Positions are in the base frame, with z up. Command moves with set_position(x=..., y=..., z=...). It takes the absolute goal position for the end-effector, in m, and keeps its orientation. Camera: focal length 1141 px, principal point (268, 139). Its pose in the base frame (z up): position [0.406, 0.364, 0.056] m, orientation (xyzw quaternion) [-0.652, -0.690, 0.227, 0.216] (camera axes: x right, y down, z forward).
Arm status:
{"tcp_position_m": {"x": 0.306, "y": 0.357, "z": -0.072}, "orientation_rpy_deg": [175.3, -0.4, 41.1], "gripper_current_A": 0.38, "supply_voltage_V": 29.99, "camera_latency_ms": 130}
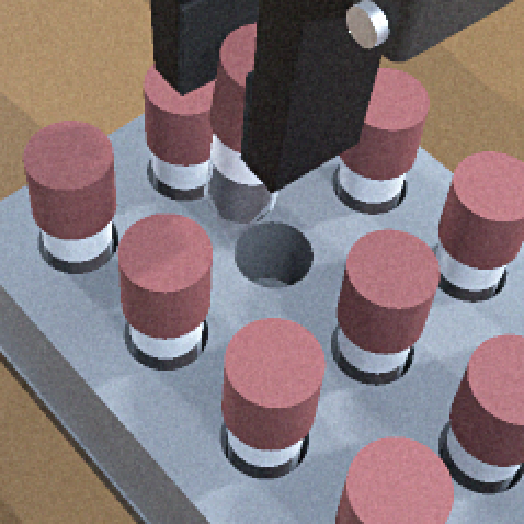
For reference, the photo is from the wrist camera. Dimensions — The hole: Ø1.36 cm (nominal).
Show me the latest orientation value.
[175.3, -0.4, 41.1]

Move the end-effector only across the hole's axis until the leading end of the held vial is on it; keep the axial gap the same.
set_position(x=0.305, y=0.364, z=-0.072)

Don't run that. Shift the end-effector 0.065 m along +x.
set_position(x=0.371, y=0.357, z=-0.072)
